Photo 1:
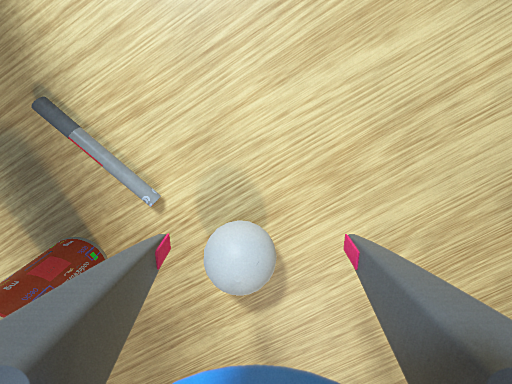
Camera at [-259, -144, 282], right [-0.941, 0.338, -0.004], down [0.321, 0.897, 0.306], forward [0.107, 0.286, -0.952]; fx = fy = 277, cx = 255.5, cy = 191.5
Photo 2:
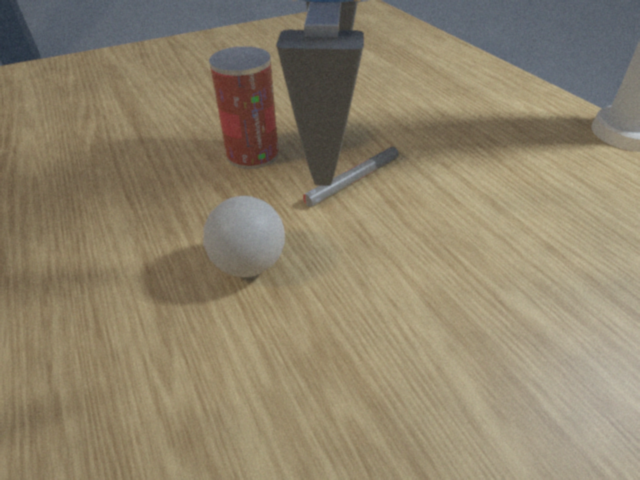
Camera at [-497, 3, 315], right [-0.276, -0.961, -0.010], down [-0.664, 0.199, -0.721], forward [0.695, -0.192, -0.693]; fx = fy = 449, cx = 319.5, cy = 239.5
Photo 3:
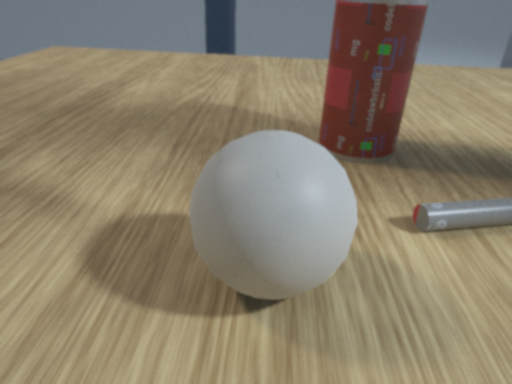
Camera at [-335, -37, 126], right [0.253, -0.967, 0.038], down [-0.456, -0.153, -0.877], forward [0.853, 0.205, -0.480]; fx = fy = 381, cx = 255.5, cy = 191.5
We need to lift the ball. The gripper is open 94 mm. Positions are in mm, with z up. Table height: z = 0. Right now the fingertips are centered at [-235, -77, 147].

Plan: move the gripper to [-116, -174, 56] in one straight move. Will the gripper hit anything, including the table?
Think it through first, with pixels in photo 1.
Path of the gripper's tip: [257, 241] to [77, 129]
Height above the table: 147 mm to 56 mm
Nothing is in the way.
Answer: No

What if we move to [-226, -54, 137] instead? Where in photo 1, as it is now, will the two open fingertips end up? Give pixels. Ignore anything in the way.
[177, 269] and [333, 269]

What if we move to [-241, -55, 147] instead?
[197, 270] and [365, 270]

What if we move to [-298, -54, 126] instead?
[290, 224] and [443, 224]

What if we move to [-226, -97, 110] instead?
[162, 191] and [306, 192]

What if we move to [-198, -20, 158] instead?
[148, 352] and [311, 353]

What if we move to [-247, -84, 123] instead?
[194, 206] and [348, 207]

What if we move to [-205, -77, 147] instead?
[122, 257] and [292, 257]

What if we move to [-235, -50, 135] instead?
[194, 268] and [348, 268]
